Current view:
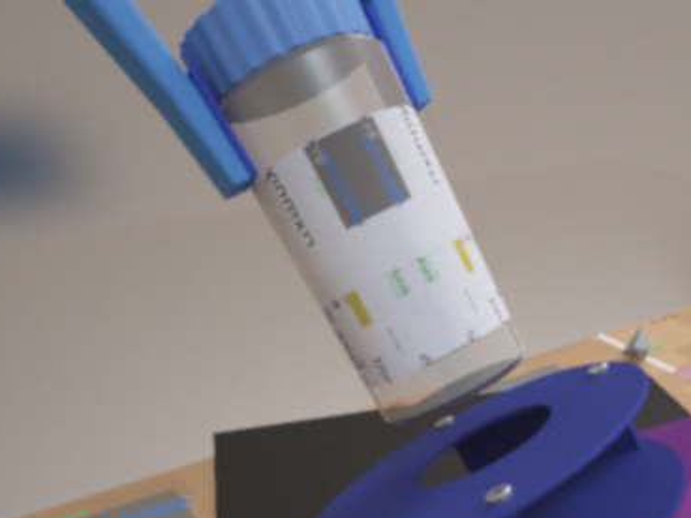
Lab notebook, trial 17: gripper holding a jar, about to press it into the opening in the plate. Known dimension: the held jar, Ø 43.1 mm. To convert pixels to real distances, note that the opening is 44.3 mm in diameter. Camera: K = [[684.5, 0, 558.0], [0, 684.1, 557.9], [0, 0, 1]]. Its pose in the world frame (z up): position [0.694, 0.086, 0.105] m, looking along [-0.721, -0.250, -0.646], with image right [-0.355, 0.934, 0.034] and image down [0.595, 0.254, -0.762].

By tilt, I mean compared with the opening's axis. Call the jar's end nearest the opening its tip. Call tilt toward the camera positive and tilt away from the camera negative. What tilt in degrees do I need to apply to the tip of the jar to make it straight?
-2°

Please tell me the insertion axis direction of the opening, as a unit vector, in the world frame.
[0.00, 0.49, -0.87]

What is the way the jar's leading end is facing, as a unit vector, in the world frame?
[0.03, 0.49, -0.87]

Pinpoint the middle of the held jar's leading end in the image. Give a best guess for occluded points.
[457, 390]

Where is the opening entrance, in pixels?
[482, 443]

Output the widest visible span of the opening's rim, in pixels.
153 px

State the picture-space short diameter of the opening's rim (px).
40 px

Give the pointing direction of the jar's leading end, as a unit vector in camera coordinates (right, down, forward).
[0.41, 0.81, 0.42]

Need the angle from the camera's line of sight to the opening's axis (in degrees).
75°

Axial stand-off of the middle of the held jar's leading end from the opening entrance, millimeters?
16.6 mm

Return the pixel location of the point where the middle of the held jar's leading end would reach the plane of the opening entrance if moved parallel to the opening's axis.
[486, 441]
